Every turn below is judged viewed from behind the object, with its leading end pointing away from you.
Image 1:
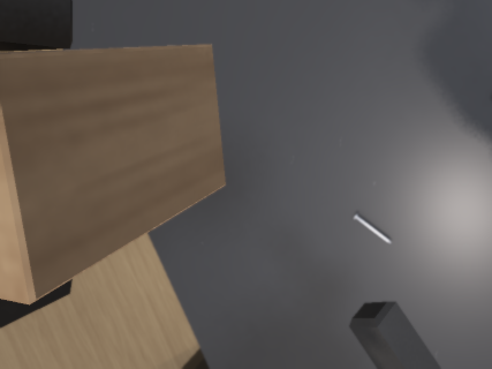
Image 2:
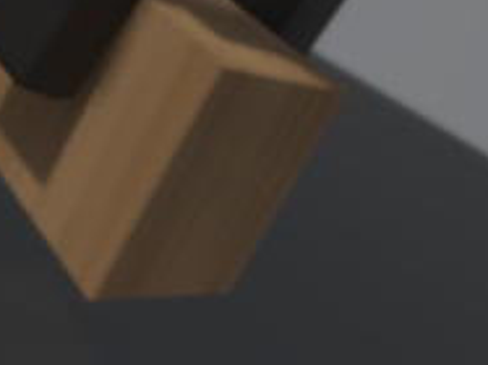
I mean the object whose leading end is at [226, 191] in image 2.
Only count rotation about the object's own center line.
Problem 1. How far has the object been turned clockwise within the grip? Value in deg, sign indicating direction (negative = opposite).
+9
